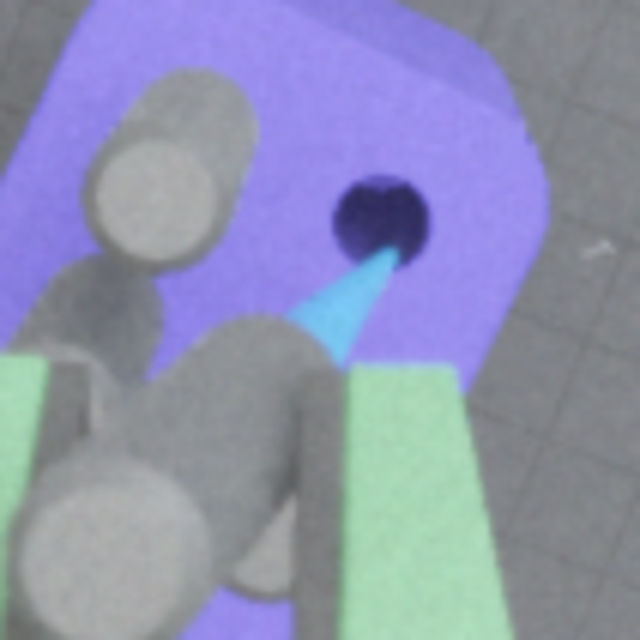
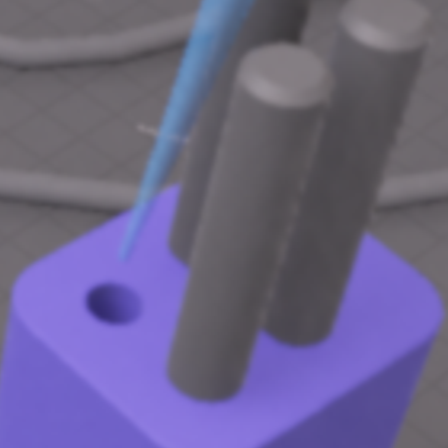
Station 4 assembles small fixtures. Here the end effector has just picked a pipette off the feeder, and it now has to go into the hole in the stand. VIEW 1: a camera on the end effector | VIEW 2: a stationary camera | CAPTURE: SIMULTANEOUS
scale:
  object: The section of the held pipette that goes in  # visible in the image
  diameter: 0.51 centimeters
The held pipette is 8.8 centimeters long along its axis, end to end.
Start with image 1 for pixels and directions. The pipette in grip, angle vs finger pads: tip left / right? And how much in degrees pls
Right, 7 deg

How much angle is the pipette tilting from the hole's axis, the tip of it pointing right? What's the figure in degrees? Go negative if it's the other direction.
7

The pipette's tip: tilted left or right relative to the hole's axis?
Right

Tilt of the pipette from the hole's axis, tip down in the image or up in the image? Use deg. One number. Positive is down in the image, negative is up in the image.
0

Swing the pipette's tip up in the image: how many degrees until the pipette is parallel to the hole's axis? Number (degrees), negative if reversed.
0

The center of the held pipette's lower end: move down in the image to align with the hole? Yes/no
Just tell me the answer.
No

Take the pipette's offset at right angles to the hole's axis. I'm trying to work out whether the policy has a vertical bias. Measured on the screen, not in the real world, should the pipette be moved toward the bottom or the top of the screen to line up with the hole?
Top
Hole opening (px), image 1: [382, 223]
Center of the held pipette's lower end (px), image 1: [388, 258]
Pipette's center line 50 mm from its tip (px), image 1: [260, 396]
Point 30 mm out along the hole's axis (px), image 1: [382, 287]
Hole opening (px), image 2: [114, 303]
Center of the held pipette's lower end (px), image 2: [123, 258]
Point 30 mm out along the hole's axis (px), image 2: [164, 73]
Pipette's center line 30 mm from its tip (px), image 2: [214, 32]
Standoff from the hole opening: 5.0 mm
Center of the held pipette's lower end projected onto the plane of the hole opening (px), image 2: [115, 293]
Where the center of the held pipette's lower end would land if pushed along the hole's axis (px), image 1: [388, 248]
